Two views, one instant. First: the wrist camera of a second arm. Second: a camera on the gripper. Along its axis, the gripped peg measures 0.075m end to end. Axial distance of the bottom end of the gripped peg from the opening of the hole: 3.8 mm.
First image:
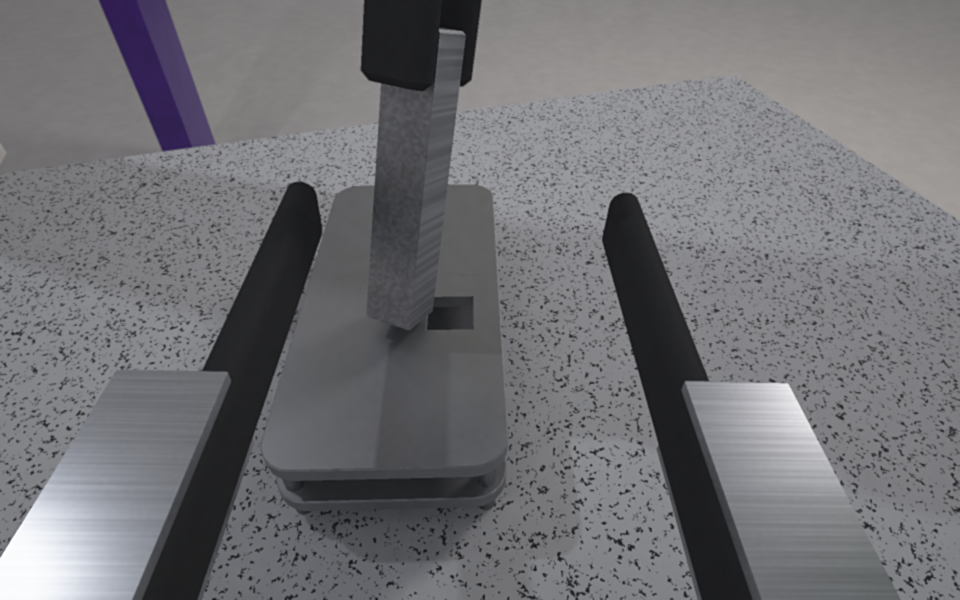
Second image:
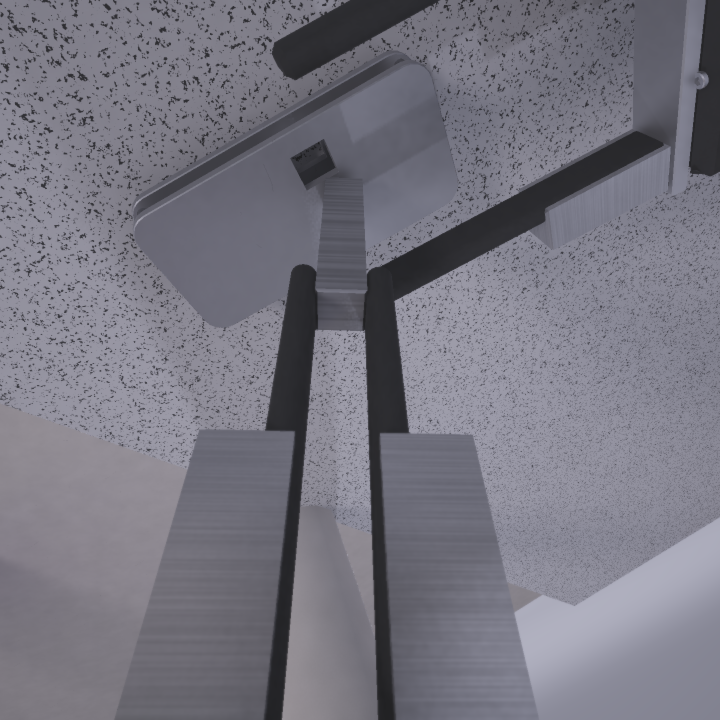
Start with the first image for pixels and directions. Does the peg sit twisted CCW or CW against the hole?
It sits twisted 25° CW.

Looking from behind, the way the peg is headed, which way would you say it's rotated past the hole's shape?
Clockwise.

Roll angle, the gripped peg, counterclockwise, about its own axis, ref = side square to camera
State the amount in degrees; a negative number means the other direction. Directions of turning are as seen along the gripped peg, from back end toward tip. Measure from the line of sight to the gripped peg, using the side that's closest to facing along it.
-28

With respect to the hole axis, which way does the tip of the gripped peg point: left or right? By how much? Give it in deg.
11° left

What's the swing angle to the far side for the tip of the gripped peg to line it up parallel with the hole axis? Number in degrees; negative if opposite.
16

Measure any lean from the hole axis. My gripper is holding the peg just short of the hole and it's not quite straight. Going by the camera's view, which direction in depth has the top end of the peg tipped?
Away from the camera

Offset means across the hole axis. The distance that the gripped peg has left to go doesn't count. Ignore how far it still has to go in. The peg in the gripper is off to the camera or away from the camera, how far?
To the camera, 3 mm.

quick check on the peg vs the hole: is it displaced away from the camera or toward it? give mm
toward the camera, 3 mm
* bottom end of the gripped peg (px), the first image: [400, 315]
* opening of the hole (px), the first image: [449, 312]
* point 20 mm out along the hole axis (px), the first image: [446, 260]
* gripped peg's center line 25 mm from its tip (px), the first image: [407, 232]
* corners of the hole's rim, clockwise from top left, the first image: [427, 296], [473, 296], [473, 329], [425, 330]
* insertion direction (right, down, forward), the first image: [0.00, 0.73, 0.68]
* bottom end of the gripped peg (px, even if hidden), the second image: [343, 194]
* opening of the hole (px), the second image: [315, 165]
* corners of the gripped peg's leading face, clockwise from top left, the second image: [327, 178], [360, 179], [359, 210], [327, 209]
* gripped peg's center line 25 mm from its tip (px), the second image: [342, 225]
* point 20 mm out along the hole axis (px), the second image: [331, 188]
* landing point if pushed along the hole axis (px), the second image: [340, 190]
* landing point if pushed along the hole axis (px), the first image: [401, 324]

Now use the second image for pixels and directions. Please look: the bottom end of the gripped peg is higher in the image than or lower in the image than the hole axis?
lower

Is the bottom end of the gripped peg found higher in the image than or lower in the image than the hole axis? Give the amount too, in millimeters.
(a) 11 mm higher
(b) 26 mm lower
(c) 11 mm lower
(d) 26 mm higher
c

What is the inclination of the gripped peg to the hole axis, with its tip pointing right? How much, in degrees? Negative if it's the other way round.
19

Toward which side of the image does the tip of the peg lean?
Right
